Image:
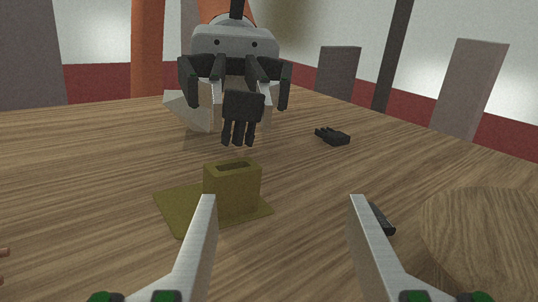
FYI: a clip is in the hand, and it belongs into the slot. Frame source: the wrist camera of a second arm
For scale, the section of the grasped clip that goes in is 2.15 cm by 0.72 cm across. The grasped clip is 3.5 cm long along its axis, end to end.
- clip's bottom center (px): (236, 145)
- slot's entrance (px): (233, 166)
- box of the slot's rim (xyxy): [214, 160, 251, 171]
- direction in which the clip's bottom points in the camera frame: [-0.19, 0.94, 0.27]
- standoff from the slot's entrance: 12 mm
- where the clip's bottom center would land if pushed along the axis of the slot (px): (235, 161)
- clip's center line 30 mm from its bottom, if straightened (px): (239, 99)
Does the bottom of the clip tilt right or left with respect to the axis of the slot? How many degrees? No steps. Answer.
left, 6°
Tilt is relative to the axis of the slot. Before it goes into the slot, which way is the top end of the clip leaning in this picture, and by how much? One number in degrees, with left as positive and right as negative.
-6°
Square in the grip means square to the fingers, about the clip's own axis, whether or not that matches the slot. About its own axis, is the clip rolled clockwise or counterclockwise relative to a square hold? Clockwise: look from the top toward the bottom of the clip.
counterclockwise
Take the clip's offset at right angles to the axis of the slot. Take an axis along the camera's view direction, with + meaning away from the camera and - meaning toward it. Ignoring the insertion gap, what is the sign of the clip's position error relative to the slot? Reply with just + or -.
+
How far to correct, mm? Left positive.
1 mm
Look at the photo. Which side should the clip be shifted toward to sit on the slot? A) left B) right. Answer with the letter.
A
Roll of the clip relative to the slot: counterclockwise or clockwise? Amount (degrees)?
clockwise, 2°
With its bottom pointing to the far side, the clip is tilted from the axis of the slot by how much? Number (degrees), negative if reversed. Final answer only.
-8
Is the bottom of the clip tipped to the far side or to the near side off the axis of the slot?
near side
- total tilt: 10°
